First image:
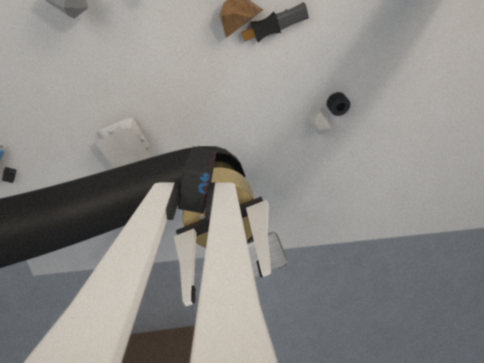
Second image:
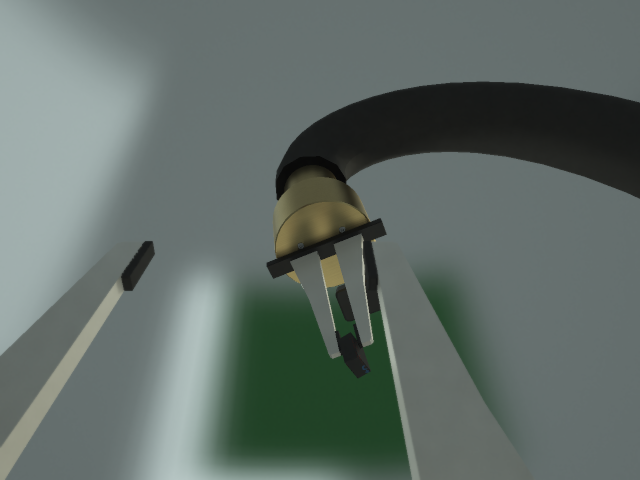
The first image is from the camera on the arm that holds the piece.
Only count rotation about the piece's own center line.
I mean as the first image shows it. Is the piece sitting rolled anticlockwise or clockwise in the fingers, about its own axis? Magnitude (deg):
11° clockwise
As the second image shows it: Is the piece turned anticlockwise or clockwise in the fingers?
Anticlockwise
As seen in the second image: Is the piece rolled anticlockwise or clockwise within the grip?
Anticlockwise
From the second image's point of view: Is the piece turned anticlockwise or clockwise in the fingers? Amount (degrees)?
11° anticlockwise
